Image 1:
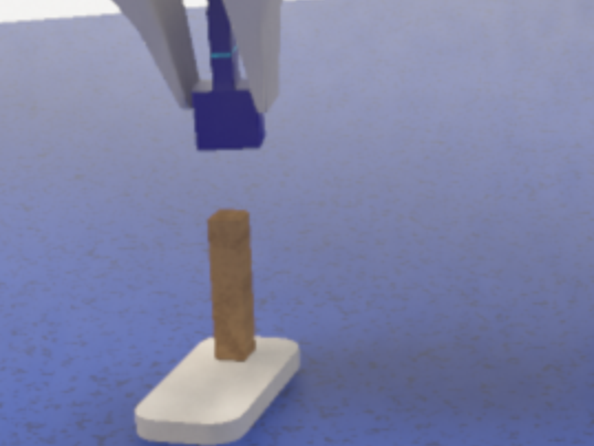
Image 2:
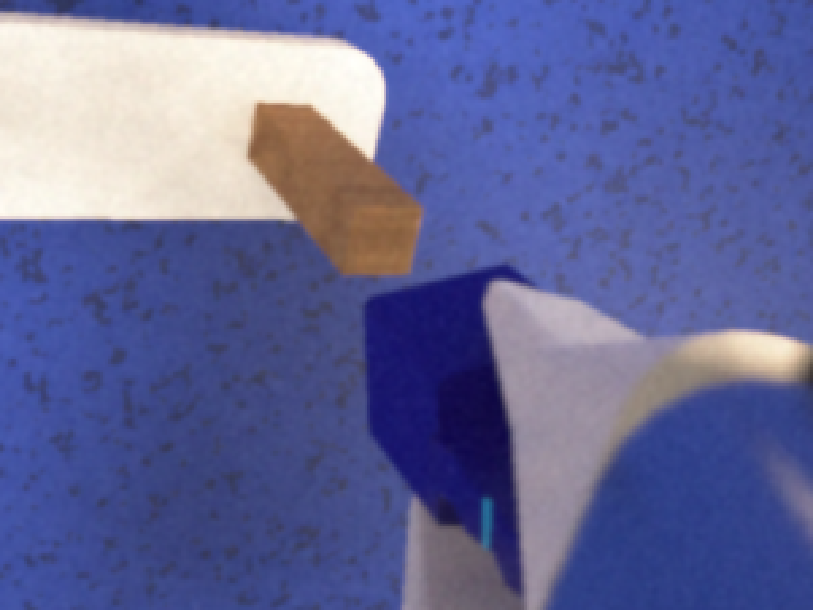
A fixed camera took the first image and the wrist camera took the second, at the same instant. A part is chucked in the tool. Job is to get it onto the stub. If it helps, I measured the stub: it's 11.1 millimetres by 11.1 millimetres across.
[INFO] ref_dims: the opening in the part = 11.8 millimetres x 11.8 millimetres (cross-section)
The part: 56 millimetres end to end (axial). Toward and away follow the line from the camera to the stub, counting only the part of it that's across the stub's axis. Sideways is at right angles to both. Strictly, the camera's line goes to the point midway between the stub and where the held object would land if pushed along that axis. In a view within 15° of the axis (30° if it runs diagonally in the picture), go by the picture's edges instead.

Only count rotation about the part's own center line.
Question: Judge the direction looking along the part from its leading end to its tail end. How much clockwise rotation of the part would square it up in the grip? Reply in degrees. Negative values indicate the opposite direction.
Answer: -20.3
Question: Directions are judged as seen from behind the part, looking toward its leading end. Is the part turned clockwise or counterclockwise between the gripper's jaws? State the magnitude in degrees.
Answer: counterclockwise, 20.3°
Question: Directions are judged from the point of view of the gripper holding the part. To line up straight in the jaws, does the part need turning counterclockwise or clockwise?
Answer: clockwise
